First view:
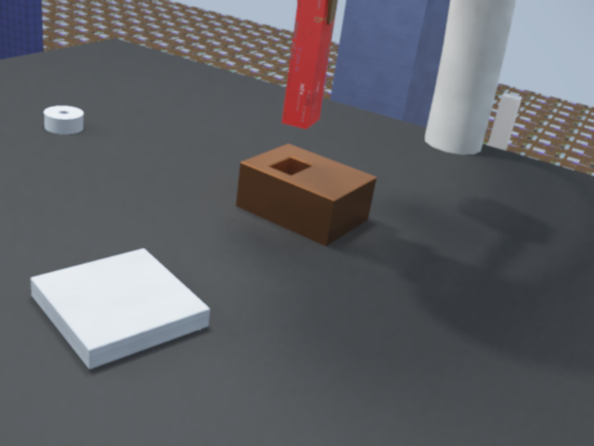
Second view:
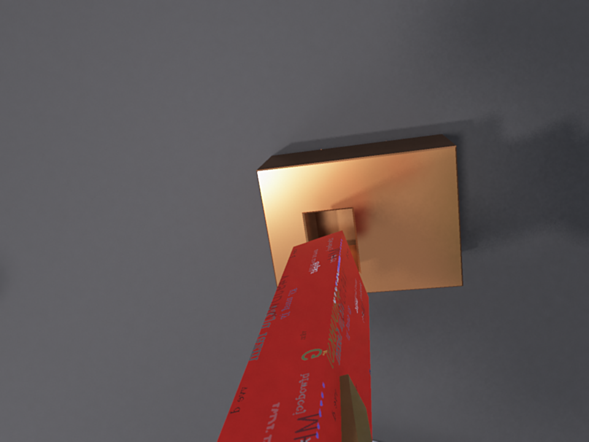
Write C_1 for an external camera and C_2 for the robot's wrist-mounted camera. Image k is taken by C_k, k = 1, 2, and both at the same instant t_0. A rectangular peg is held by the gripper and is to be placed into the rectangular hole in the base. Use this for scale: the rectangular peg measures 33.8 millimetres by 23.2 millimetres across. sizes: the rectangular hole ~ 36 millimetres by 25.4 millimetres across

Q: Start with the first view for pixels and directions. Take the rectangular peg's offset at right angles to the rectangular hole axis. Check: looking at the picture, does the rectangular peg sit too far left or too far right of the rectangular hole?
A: Too far right

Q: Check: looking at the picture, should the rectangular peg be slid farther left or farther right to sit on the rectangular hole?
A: Farther left

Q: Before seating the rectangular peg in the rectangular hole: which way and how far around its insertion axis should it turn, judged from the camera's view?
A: clockwise 14°

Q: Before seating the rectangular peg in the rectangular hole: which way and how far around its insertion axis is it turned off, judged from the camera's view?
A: counterclockwise 14°

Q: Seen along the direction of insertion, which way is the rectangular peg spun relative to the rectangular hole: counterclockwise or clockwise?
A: It's spun counterclockwise.
